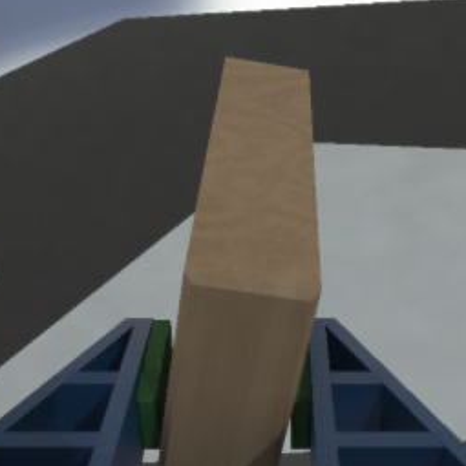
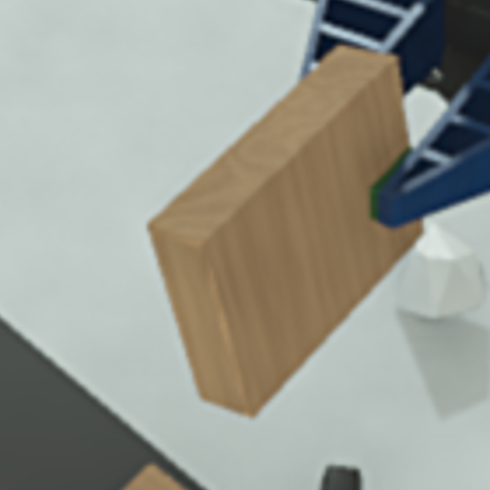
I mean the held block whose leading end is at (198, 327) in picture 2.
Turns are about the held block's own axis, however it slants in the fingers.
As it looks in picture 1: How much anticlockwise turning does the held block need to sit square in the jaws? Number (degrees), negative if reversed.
10

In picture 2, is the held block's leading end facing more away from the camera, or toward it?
Toward

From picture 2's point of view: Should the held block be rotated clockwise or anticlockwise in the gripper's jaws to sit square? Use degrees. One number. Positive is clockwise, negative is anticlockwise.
10
